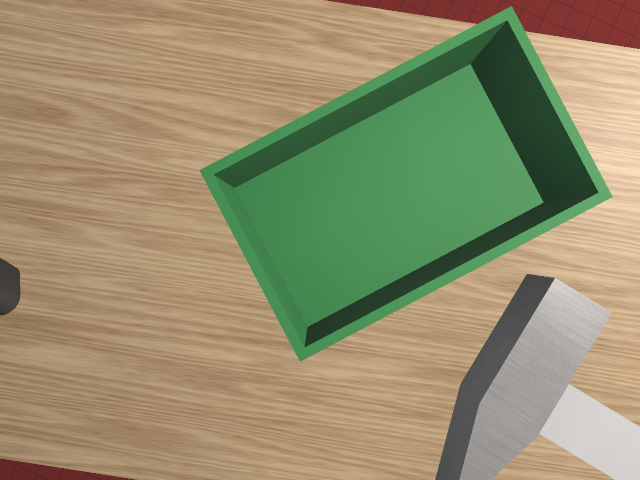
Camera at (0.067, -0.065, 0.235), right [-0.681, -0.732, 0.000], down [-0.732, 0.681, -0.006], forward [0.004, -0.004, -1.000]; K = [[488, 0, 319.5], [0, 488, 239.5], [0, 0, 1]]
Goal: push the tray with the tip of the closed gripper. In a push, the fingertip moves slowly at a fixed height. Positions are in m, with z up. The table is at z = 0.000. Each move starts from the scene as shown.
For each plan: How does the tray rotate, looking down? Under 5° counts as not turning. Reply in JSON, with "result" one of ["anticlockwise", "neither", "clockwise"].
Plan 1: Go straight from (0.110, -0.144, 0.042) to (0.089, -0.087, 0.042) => {"result": "anticlockwise"}
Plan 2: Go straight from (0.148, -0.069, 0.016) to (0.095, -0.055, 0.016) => {"result": "anticlockwise"}
